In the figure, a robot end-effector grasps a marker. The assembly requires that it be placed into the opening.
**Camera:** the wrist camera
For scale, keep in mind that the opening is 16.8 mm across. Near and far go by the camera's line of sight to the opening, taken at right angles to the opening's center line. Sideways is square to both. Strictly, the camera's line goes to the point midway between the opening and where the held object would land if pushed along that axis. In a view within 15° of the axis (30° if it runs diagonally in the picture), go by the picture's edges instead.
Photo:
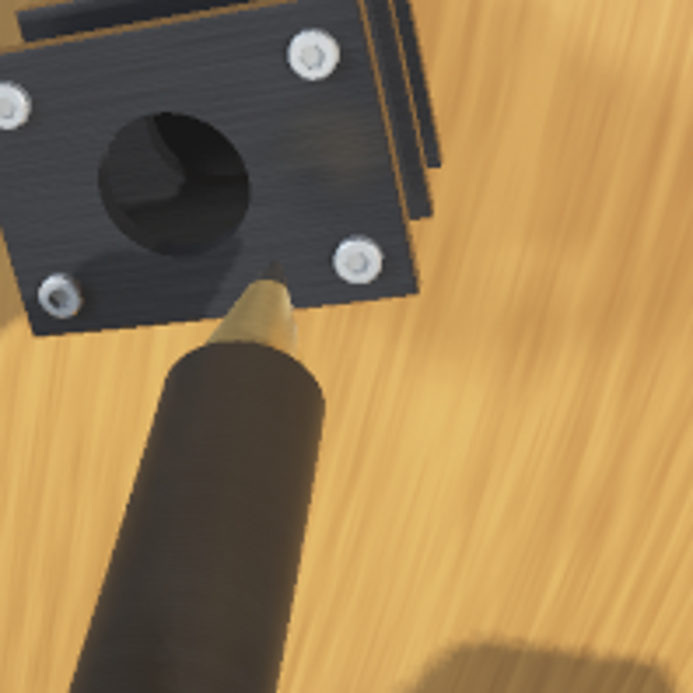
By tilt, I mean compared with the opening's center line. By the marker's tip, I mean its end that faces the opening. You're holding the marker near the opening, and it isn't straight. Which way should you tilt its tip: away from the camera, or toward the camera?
away

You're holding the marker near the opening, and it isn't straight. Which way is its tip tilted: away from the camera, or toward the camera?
toward

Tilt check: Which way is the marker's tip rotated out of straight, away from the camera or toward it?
The tip is rotated 8° toward the camera.

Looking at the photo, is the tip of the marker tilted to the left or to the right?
To the left.

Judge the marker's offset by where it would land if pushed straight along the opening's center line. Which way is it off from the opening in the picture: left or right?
Right

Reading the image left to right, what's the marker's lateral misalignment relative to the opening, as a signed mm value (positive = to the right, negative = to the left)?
+13.1 mm

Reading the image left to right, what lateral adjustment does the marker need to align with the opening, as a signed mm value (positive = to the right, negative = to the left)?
-13.1 mm
